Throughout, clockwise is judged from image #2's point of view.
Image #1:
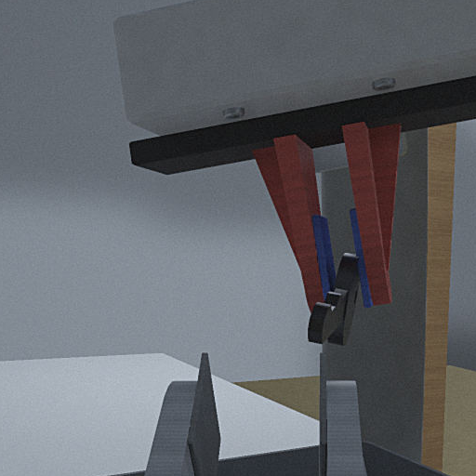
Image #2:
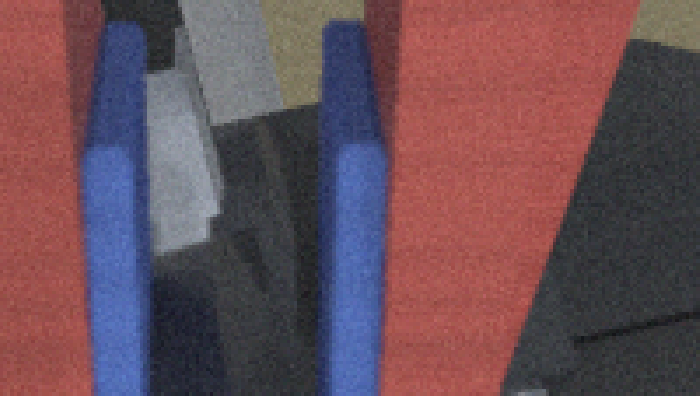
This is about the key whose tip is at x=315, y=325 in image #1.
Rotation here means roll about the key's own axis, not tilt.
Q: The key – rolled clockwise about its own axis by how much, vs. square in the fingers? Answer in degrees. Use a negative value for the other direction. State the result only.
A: -19
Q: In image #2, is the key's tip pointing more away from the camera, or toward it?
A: Away
